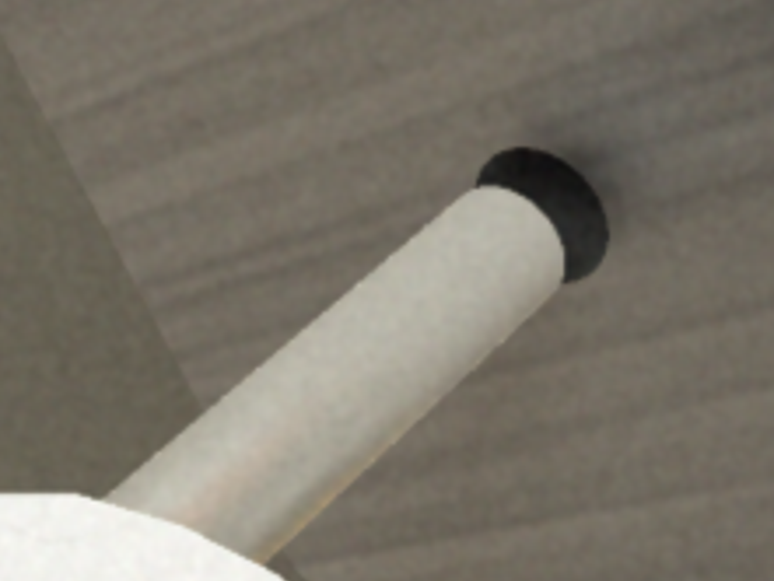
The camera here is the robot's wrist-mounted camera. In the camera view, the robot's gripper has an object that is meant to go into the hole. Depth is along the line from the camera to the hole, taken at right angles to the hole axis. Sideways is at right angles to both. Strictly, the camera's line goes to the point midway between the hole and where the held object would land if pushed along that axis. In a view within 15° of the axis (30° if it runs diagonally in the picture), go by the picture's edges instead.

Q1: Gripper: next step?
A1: It's lined up and straight, so push it straight in.
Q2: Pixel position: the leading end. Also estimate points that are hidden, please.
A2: [514, 238]
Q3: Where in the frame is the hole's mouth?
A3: [540, 215]
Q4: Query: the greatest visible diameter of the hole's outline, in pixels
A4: 154
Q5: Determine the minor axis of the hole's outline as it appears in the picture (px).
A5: 112
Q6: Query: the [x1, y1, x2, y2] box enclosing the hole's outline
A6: [474, 147, 608, 282]
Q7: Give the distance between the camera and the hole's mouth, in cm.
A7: 10.4 cm
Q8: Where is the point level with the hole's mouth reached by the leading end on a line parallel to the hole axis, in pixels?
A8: [540, 215]
